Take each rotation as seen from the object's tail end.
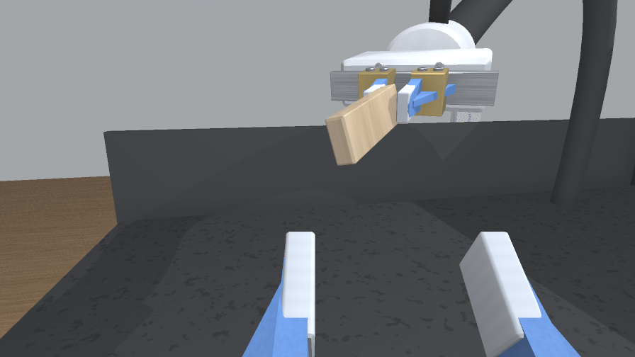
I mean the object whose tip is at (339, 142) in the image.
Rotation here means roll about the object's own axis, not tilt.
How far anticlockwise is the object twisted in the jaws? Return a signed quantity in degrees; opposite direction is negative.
-14

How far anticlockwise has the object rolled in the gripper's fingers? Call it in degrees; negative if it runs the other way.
-14
